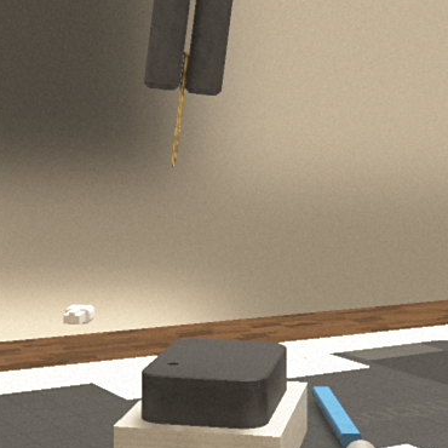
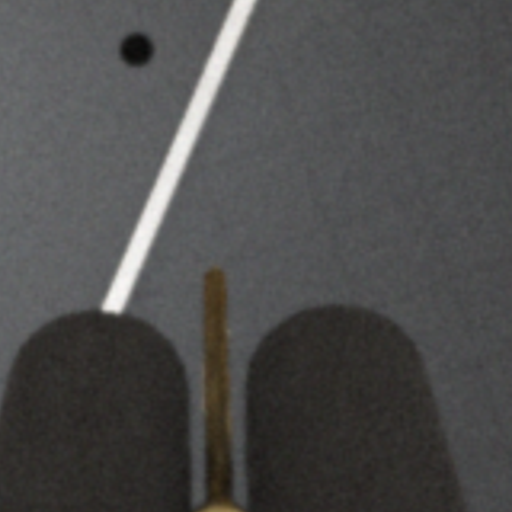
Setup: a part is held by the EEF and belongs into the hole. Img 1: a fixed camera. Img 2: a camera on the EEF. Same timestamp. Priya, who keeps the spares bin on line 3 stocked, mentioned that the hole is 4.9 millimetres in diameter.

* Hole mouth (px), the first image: (173, 363)
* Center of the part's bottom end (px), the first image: (172, 166)
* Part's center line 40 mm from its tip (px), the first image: (184, 72)
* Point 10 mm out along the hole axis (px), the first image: (172, 340)
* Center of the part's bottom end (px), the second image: (214, 266)
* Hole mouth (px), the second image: (136, 50)
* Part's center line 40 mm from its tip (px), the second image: (218, 474)
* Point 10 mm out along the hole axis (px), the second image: (142, 68)
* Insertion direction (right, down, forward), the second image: [-0.14, -0.26, 0.95]
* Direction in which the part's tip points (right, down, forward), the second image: [-0.01, -0.26, 0.97]
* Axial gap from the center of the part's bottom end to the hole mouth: 84.8 mm
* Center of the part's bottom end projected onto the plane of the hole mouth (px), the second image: (137, 44)
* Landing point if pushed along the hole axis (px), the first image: (173, 364)

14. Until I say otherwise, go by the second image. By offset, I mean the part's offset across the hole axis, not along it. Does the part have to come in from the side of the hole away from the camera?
No

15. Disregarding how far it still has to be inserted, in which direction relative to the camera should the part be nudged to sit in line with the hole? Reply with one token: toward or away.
away

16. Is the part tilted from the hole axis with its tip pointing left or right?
Right

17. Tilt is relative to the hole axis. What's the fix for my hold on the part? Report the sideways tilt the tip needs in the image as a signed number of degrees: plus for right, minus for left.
-7°

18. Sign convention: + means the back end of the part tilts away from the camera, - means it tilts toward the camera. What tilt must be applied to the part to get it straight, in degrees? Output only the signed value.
+3

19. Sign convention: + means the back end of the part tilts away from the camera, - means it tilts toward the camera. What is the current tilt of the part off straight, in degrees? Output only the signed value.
-3

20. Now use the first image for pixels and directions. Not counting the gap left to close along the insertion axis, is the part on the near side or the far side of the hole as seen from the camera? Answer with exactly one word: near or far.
near

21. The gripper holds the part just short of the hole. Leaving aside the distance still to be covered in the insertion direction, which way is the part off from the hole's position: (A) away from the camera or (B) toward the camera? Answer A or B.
B
